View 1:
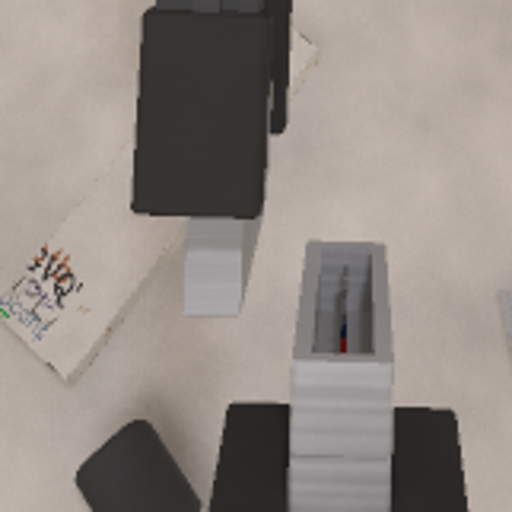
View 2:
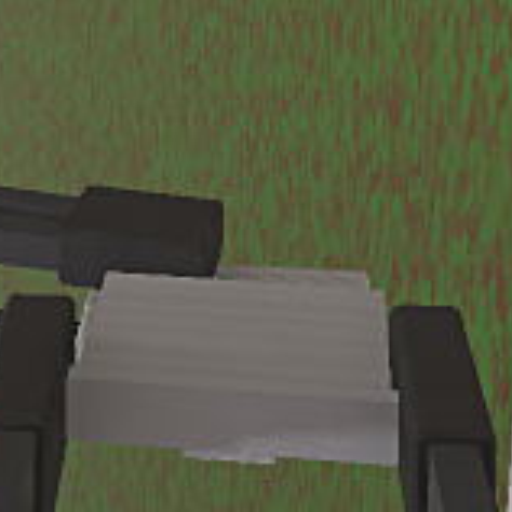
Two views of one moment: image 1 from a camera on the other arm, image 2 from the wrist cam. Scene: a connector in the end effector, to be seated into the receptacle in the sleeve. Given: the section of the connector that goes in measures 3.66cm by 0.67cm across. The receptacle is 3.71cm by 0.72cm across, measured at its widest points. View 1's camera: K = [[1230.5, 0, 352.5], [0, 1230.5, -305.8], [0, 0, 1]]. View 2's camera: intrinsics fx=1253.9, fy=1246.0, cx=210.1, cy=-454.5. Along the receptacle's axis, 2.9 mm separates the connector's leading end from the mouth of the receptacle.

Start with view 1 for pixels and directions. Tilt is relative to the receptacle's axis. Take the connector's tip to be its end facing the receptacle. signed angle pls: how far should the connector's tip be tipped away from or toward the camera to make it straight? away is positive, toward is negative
-2°

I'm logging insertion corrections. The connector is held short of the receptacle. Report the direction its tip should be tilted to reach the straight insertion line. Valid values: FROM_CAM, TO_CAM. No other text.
TO_CAM

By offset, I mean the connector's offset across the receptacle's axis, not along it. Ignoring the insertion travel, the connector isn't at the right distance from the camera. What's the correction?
Bring it closer to the camera.

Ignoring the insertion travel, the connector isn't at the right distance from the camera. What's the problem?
It's too far from the camera.

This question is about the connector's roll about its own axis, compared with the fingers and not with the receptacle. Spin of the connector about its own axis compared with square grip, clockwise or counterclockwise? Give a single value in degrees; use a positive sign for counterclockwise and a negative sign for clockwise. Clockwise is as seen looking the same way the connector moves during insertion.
0

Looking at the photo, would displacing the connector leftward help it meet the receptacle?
No

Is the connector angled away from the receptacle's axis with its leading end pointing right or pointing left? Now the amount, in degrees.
0°

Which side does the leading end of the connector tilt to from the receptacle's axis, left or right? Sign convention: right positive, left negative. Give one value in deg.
0
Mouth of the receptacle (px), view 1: (344, 294)
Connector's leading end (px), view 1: (228, 259)
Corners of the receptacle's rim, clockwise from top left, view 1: (321, 245), (371, 247), (374, 355), (311, 353)
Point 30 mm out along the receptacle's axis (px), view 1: (351, 56)
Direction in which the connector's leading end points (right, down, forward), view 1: [-0.02, 1.00, -0.09]
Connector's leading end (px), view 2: (243, 305)
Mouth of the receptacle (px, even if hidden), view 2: (222, 405)
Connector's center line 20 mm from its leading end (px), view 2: (232, 407)
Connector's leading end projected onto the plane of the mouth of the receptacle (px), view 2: (244, 292)
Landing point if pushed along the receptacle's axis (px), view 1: (227, 282)

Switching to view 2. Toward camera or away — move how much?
15.7 mm away from the camera.
